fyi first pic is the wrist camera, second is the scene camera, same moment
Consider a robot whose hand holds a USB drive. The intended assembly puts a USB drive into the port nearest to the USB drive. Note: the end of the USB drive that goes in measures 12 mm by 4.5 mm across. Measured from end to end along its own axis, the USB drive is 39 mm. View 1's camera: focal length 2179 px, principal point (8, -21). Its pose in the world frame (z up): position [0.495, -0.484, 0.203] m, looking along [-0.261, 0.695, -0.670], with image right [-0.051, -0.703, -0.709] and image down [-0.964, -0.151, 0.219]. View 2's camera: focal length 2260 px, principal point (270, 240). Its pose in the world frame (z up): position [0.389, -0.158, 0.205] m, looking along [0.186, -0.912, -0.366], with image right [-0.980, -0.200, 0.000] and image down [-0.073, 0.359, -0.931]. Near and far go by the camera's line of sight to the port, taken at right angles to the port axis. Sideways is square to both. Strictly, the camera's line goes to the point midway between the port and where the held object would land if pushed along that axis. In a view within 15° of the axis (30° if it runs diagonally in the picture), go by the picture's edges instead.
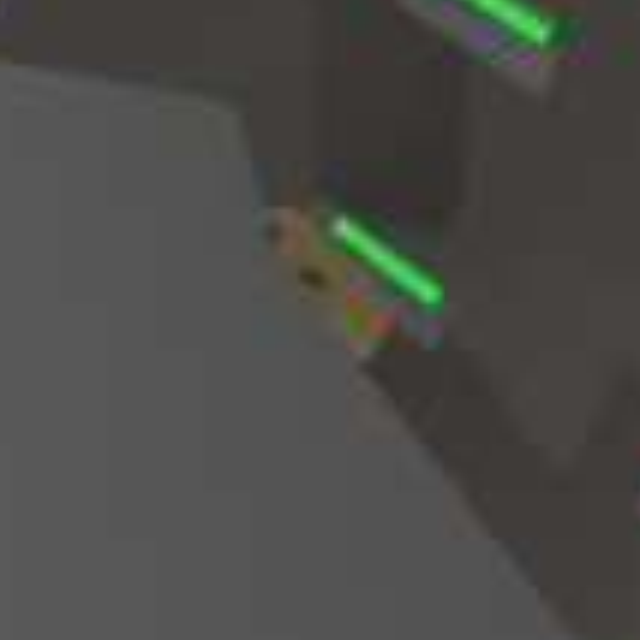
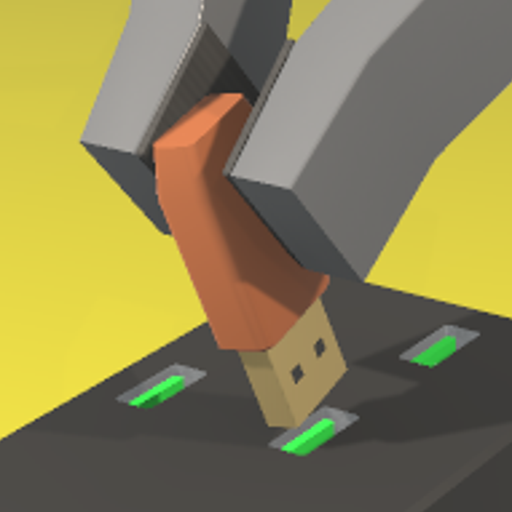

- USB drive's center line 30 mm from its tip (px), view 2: (224, 185)
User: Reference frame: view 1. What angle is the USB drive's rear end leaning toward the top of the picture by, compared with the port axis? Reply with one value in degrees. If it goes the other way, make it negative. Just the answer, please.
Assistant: 20
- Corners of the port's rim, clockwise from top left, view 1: (318, 195), (456, 297), (432, 354), (297, 251)
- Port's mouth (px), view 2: (314, 430)
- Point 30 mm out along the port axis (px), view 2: (316, 196)
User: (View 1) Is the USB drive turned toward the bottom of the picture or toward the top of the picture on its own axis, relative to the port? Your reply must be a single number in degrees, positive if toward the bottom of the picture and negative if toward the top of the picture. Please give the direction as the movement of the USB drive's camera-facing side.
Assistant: 0
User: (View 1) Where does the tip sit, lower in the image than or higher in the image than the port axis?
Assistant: Higher
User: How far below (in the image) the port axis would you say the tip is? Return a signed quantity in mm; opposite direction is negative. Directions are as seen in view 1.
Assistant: -0.7
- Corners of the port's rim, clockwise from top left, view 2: (266, 445), (324, 406), (361, 416), (303, 456)
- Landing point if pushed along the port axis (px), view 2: (308, 430)
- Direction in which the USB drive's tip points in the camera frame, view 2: [0.33, 0.84, 0.44]
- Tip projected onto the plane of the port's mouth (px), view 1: (371, 264)
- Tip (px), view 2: (308, 398)
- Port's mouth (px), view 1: (374, 273)
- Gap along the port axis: 4.3 mm
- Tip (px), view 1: (335, 282)
